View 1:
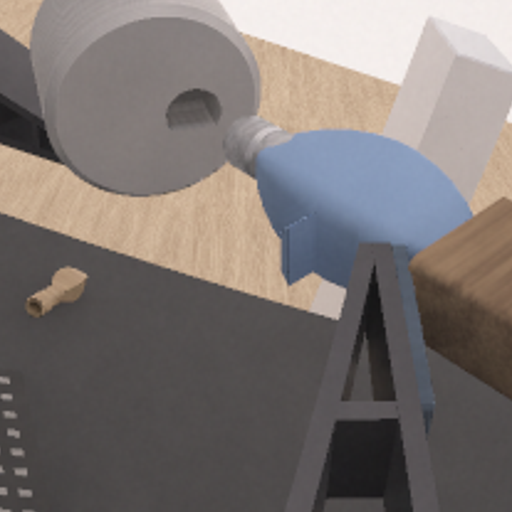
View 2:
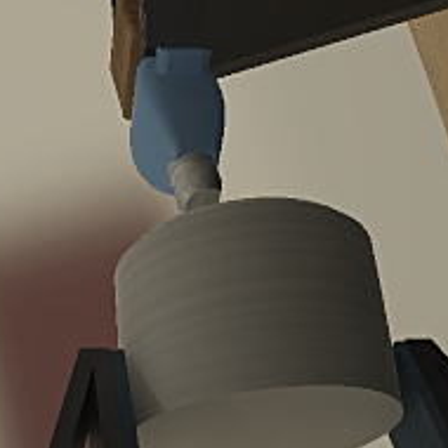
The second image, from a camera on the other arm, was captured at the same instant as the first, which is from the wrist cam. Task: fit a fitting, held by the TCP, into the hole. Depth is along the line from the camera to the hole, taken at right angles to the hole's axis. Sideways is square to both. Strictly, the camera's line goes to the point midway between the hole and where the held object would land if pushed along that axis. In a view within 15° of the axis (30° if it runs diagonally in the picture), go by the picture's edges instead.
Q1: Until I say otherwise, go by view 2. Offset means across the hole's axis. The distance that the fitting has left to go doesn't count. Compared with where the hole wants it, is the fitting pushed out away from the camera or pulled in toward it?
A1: Pushed out

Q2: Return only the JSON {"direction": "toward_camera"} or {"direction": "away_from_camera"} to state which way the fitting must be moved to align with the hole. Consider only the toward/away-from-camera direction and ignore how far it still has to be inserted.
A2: {"direction": "toward_camera"}

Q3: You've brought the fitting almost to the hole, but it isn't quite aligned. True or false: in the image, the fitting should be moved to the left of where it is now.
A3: False

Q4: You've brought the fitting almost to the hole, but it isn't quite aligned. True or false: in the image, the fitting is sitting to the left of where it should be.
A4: True

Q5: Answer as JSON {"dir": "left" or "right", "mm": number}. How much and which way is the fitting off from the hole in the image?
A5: {"dir": "left", "mm": 4.0}

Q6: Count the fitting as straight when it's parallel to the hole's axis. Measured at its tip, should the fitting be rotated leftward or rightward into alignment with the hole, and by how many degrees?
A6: Leftward, 8°

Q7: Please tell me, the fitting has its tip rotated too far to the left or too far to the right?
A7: Too far to the right.

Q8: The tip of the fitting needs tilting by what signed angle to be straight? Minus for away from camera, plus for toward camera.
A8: -22°

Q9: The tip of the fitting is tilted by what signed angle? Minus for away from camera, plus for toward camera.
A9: +22°

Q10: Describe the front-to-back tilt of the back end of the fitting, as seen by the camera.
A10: Leaning away from the camera
